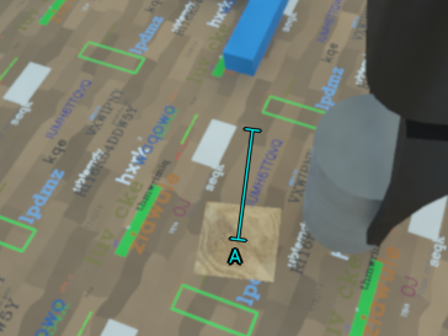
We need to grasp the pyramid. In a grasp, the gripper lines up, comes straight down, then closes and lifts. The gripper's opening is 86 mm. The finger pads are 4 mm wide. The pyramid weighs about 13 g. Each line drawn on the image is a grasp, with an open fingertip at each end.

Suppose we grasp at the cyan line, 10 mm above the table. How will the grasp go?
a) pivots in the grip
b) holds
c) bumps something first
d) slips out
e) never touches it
c
